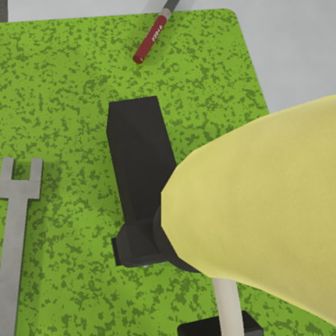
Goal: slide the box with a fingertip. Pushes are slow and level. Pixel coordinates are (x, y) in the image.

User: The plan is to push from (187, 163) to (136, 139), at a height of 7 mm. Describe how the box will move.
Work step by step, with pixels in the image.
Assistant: In the image, it goes mostly left.
The center of mass is at (142, 168). Projected to the push's height, it's at (138, 177).
The push's line passes above the center of mass.
Pushing left, above the center of mass, turns it counterclockwise.
Answer: It slides, and turns counterclockwise by about 30° (seen from above).
